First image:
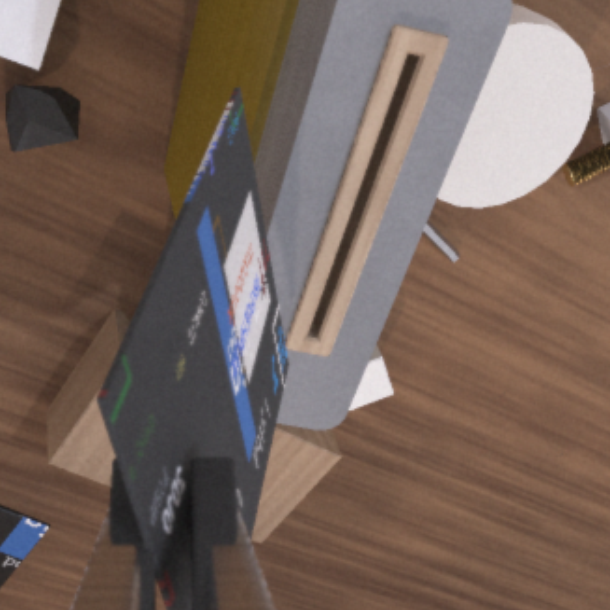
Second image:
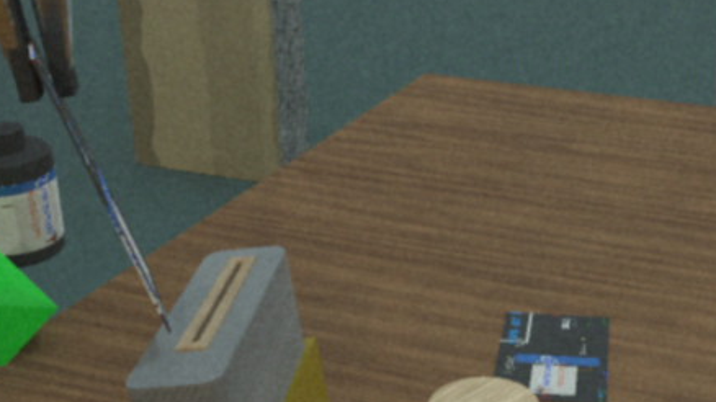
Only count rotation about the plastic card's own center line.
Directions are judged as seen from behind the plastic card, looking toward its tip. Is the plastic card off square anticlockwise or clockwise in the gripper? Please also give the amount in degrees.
Anticlockwise, 13°
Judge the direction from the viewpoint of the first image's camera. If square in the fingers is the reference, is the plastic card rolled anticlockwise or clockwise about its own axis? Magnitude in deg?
Anticlockwise, 13°
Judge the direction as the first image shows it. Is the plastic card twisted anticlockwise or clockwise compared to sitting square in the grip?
Anticlockwise
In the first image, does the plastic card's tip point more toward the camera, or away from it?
Away
